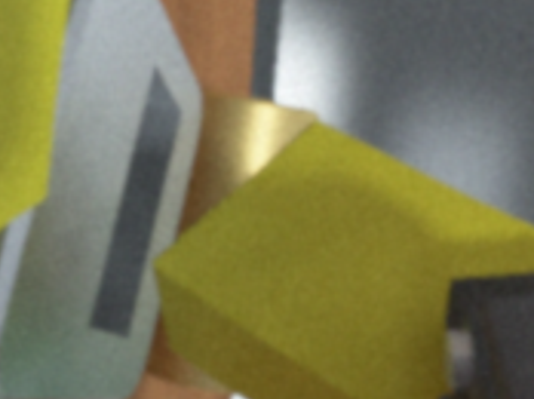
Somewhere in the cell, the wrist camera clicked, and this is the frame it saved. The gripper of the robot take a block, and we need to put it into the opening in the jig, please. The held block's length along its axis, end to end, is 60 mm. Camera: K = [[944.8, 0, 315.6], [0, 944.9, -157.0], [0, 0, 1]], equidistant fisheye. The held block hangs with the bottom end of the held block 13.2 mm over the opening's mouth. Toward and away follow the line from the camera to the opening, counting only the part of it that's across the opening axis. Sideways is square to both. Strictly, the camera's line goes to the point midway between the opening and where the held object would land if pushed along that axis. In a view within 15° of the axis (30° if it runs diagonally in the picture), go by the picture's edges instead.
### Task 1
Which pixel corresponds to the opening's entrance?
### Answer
(140, 209)

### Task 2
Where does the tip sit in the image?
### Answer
(239, 231)

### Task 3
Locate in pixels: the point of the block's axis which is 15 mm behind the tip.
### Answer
(333, 288)

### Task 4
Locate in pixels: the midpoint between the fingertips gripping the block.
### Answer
(527, 353)

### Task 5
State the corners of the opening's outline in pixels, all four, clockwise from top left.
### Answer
(155, 63), (182, 112), (128, 338), (88, 327)

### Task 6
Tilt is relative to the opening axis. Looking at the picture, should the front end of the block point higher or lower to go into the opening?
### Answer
lower

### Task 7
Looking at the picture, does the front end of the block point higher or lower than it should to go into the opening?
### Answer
higher

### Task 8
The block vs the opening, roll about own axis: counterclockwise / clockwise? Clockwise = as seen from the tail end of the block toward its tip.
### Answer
Clockwise

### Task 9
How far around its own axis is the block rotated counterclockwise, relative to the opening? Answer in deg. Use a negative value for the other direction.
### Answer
-29

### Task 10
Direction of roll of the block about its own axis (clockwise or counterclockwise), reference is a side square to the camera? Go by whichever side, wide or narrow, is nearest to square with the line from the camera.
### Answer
Clockwise

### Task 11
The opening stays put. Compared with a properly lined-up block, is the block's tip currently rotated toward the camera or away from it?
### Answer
The tip is rotated 21° away from the camera.

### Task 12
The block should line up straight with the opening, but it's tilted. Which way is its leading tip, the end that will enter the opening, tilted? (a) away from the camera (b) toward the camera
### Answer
a
